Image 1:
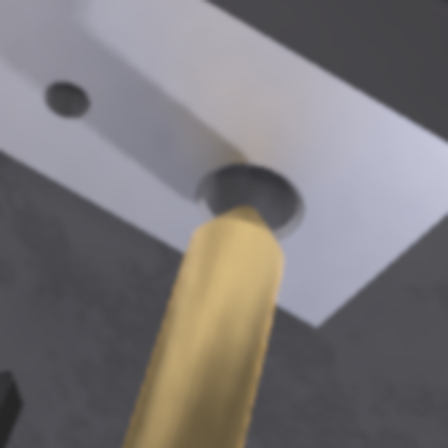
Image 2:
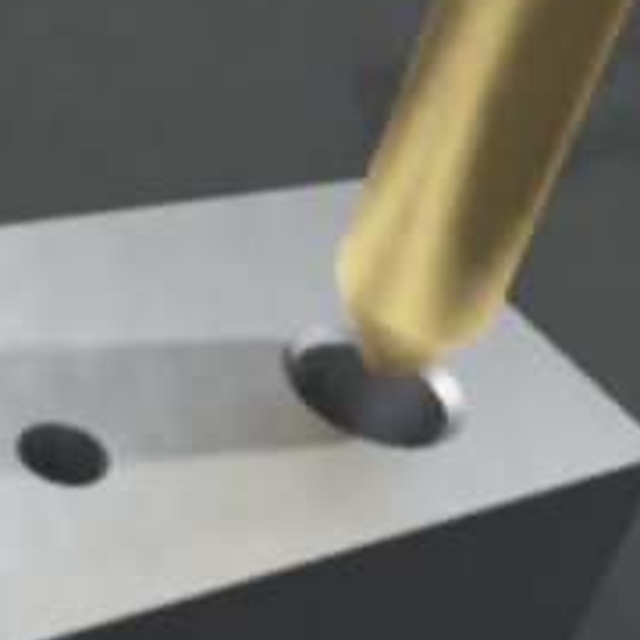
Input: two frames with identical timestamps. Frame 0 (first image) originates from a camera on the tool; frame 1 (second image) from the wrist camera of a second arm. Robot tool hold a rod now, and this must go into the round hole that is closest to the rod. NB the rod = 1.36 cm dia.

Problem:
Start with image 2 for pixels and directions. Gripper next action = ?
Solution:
Swing the rod's back end 3° farther from the camera, pivoting on its tip. Then slide it straight in.
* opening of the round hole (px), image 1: (249, 204)
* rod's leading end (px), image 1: (246, 215)
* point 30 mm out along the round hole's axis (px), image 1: (217, 365)
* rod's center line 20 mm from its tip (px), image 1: (218, 317)
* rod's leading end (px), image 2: (384, 363)
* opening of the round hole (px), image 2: (374, 384)
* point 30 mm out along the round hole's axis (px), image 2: (502, 81)
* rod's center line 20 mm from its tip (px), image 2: (463, 169)
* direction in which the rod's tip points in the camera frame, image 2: [-0.30, 0.82, 0.48]
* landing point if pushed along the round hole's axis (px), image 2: (375, 385)
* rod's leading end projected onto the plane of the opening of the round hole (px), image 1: (249, 204)
